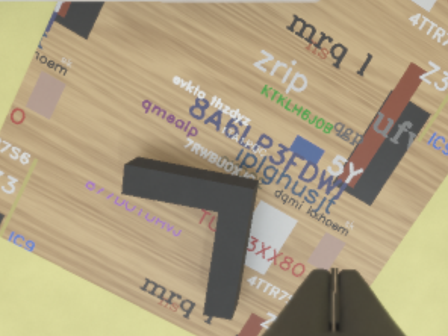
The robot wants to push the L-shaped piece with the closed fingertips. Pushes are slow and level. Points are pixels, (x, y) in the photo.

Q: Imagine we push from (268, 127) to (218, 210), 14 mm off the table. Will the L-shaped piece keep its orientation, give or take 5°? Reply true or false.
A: true
